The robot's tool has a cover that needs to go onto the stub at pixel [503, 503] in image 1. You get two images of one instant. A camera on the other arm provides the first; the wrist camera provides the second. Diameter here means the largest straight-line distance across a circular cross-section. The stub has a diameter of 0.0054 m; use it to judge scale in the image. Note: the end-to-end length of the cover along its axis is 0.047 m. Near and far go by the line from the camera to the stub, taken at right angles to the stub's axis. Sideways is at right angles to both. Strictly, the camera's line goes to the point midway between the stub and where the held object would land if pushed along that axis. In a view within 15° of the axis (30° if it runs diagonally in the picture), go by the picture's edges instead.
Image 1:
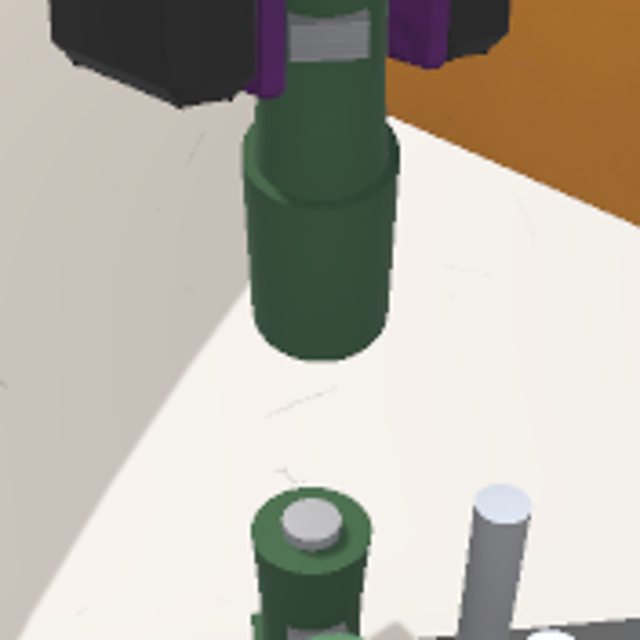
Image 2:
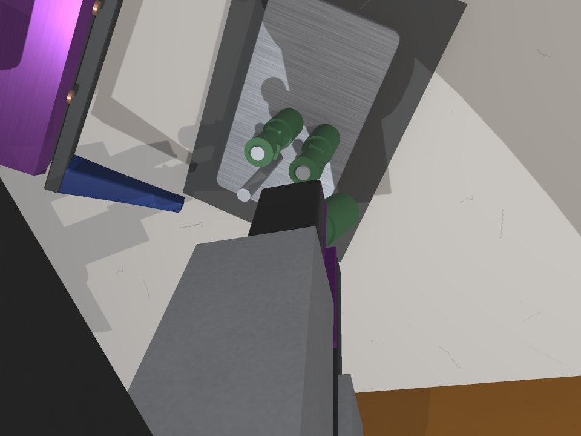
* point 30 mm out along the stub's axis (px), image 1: (546, 225)
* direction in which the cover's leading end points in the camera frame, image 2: [0.46, -0.26, 0.85]
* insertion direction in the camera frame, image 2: [0.24, -0.42, 0.88]
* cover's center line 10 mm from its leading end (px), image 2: (329, 219)
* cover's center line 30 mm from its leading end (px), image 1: (321, 62)
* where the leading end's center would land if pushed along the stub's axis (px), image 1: (319, 392)
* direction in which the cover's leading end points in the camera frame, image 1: [-0.04, 0.55, 0.83]
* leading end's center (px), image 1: (320, 309)
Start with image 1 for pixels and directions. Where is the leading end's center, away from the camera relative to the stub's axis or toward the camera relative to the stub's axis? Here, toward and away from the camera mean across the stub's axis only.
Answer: away
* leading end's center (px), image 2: (341, 211)
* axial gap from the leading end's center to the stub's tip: 10.4 mm
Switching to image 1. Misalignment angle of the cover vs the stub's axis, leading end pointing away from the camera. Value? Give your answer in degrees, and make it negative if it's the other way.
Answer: +16
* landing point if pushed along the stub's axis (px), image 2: (345, 199)
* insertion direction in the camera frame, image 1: [-0.04, 0.76, 0.65]
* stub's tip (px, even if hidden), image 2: (286, 214)
